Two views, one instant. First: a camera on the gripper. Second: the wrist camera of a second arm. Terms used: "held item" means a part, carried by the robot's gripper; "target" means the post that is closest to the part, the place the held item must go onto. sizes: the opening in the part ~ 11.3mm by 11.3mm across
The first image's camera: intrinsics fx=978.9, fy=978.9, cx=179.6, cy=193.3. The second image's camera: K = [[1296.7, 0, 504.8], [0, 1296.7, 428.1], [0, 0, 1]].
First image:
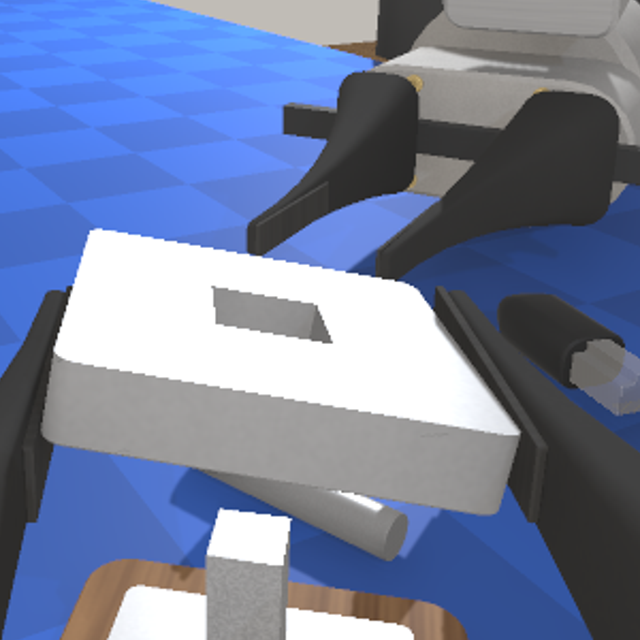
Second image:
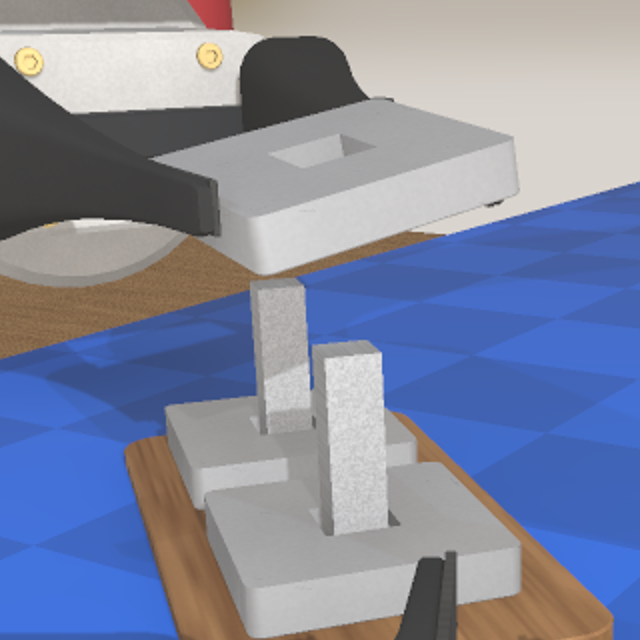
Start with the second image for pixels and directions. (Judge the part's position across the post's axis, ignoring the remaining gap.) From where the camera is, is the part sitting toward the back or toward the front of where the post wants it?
back
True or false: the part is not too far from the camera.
False
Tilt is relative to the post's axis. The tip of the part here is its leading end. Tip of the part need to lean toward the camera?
Yes
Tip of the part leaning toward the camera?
No
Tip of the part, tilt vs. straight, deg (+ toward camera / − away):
-9°
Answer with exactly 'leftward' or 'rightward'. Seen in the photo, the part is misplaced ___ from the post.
leftward
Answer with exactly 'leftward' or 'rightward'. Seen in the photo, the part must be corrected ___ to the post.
rightward
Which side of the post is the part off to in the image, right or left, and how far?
Left, 1.0 mm
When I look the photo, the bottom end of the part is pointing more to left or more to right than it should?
right
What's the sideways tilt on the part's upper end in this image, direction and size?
Left, 7°
